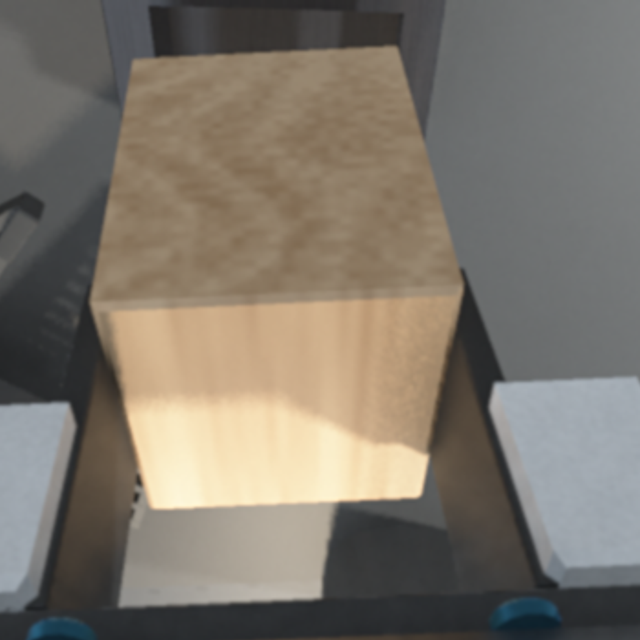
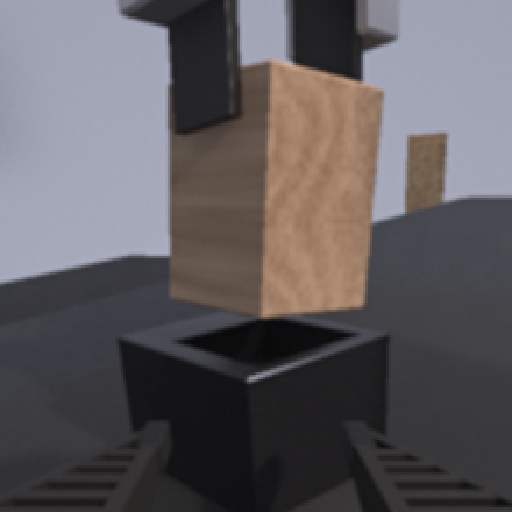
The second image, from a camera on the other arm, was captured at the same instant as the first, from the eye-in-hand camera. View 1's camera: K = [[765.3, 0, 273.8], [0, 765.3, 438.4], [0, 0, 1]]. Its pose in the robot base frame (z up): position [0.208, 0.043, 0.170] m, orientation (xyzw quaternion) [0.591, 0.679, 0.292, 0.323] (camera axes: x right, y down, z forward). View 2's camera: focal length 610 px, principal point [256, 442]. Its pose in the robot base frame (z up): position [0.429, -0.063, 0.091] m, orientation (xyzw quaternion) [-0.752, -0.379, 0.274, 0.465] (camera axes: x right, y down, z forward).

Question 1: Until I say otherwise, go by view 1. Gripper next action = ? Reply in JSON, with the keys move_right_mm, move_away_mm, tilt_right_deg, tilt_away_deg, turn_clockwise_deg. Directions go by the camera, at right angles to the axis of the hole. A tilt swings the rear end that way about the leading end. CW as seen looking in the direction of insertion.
{"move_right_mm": -0.1, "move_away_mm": -1.3, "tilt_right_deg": -7, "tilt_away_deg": 1, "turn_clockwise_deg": 1}

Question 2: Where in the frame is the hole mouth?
[275, 130]

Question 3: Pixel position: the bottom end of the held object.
[269, 168]

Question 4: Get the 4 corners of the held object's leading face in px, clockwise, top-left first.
[139, 61], [390, 49], [373, 253], [173, 262]

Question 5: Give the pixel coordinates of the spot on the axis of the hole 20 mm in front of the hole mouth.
[264, 195]

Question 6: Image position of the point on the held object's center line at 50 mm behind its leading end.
[280, 384]

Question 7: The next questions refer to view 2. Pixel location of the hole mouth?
[265, 338]

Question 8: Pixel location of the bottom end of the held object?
[265, 304]

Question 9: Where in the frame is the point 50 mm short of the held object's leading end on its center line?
[274, 110]

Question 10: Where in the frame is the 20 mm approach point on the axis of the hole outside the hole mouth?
[261, 269]

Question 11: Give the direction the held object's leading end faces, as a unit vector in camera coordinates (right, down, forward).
[-0.04, 0.94, 0.35]

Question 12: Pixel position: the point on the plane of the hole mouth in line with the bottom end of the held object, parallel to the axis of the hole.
[267, 338]

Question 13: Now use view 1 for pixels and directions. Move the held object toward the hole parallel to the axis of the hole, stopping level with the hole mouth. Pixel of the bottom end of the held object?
[275, 136]

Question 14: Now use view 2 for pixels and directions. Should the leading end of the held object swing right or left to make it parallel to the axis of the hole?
Right

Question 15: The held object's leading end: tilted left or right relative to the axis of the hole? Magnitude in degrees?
Left, 5.6°
